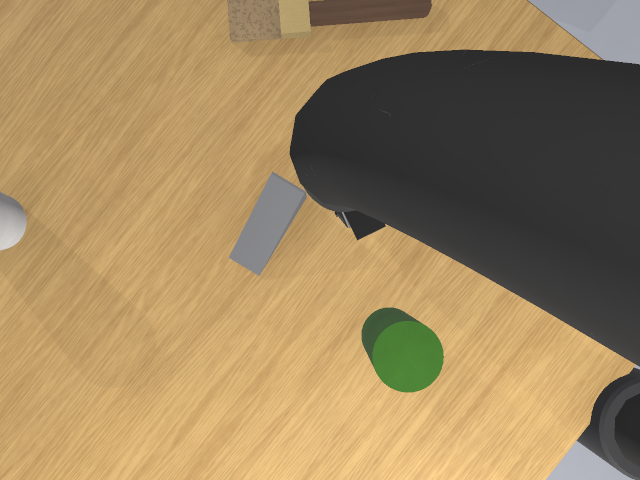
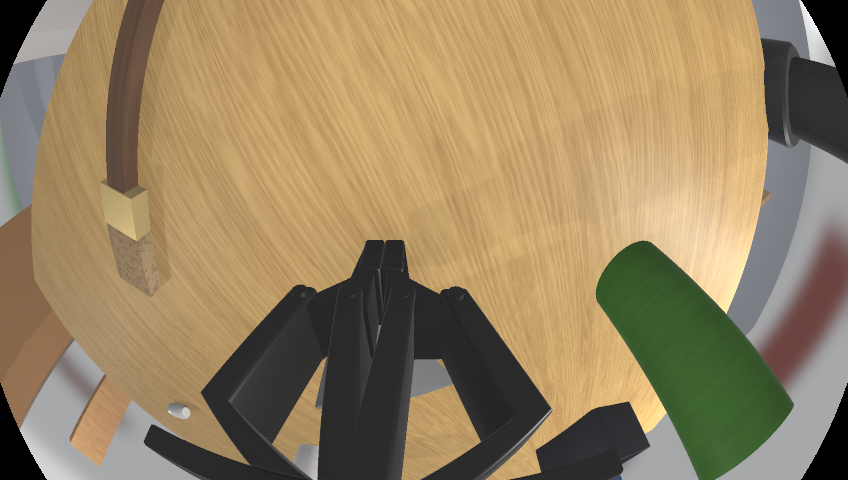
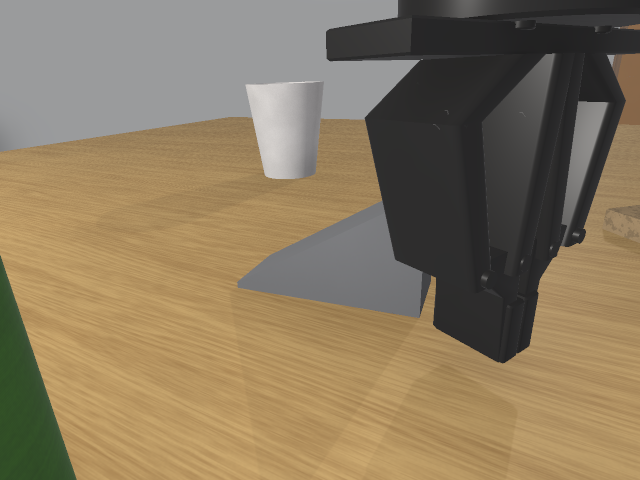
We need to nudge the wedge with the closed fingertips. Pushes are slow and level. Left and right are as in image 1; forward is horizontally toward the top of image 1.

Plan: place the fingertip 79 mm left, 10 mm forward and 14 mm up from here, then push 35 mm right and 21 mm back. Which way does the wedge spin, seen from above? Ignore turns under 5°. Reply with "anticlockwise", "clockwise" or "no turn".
clockwise
